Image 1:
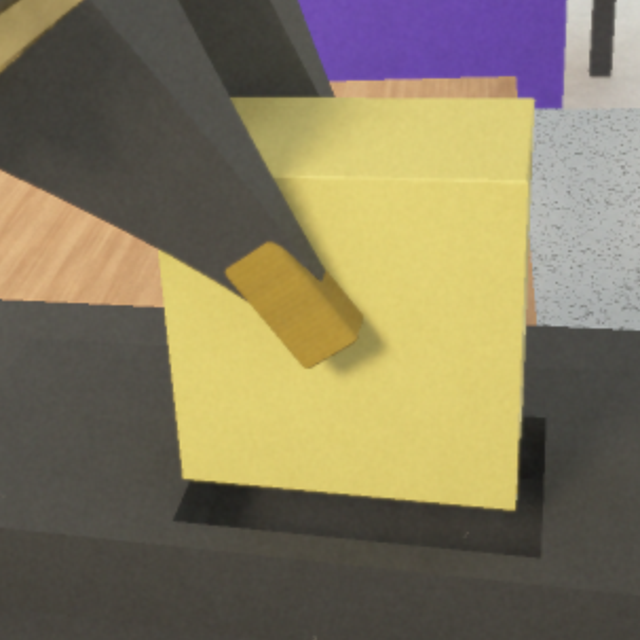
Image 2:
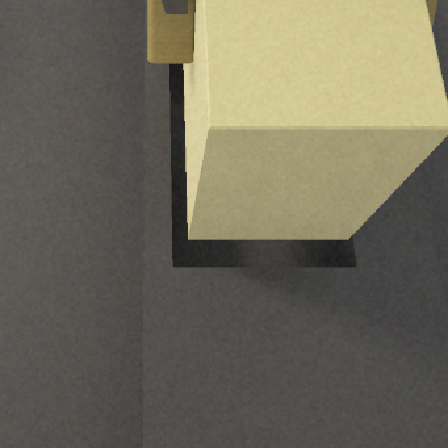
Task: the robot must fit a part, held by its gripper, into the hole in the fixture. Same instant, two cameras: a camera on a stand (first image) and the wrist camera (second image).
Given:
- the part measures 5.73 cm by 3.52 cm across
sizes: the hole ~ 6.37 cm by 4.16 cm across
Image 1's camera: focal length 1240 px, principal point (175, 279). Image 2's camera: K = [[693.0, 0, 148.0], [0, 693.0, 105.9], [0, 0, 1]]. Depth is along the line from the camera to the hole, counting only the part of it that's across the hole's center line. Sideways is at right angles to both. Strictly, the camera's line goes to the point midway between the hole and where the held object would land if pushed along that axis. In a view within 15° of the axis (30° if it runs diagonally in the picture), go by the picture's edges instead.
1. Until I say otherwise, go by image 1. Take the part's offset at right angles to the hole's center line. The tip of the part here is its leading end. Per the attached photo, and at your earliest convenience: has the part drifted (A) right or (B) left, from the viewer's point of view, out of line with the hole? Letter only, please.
B
